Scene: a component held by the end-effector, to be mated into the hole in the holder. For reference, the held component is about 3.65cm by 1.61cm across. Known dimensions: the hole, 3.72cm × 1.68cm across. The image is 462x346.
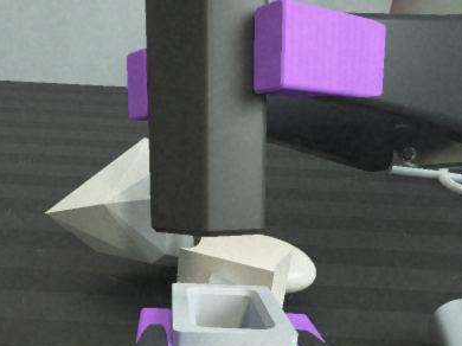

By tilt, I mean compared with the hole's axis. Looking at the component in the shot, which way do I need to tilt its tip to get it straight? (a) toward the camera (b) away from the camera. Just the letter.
b
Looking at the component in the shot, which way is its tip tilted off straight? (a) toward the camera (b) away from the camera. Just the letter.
a
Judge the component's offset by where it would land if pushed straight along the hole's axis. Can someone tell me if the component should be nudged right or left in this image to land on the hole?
It should be nudged right.
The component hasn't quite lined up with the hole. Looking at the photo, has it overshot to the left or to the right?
It has overshot to the left.
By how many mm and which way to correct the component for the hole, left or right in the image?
7 mm right
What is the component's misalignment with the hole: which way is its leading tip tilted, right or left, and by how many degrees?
Right, 4 degrees
